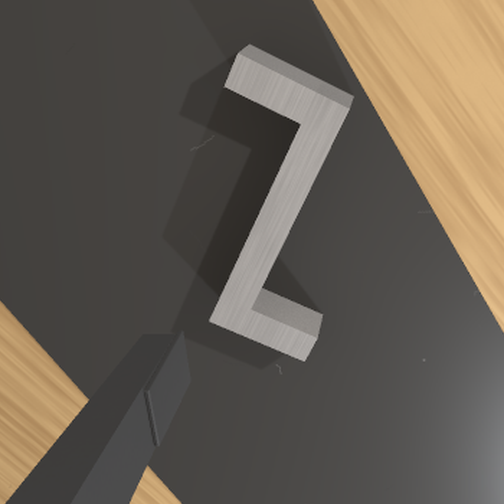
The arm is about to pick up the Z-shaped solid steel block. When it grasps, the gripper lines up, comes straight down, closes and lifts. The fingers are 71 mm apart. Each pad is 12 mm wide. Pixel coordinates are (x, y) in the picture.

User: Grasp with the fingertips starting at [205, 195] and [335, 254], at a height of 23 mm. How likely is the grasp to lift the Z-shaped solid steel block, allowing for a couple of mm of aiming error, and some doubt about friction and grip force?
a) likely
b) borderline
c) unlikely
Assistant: b
